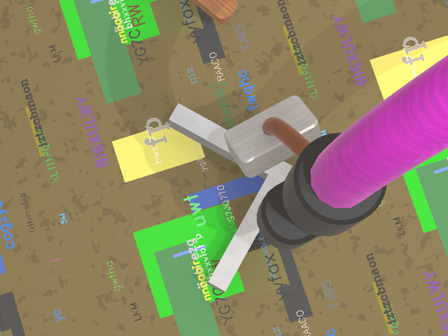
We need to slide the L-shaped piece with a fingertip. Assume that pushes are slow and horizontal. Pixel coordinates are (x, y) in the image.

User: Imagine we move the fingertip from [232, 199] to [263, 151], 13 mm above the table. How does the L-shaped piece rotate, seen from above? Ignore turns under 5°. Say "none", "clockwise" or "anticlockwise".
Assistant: none
